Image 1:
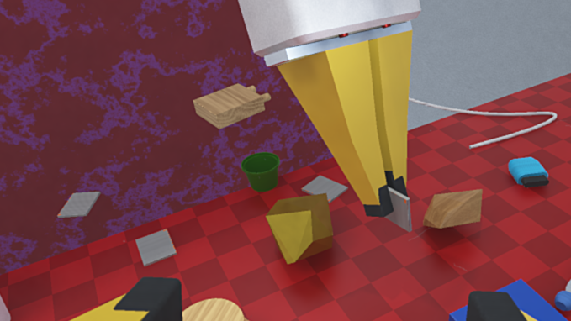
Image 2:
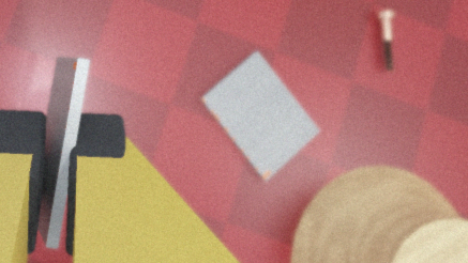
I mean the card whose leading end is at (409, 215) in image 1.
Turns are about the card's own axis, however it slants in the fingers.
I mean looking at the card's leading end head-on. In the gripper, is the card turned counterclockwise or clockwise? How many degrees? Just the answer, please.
11° counterclockwise
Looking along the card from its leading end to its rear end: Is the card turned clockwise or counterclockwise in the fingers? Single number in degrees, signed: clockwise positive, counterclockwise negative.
-11
